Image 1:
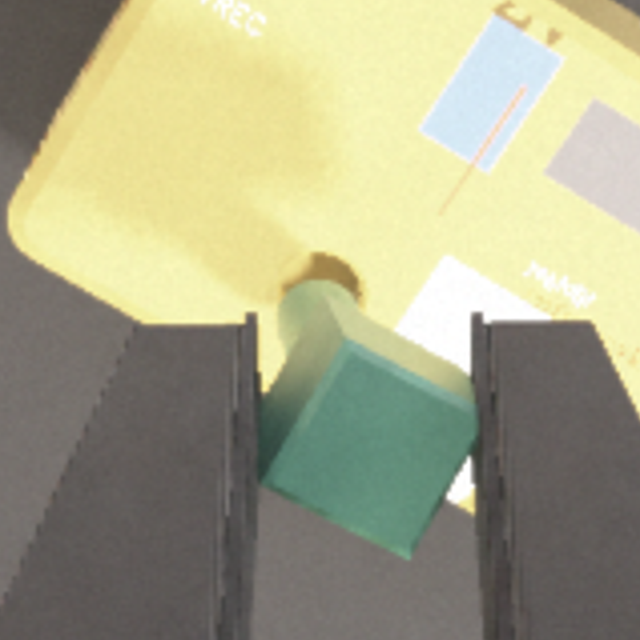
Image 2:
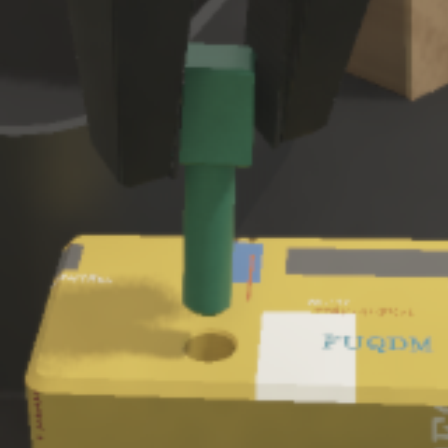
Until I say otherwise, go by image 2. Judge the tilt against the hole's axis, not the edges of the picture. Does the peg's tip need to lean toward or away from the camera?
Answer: It needs to lean away from the camera.
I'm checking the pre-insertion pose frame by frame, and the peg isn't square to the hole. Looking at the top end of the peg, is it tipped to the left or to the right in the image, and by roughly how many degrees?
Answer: To the right, about 4.2°
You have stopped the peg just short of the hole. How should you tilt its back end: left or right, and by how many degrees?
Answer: Left, 4.2°
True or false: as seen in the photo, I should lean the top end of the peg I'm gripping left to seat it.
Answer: True
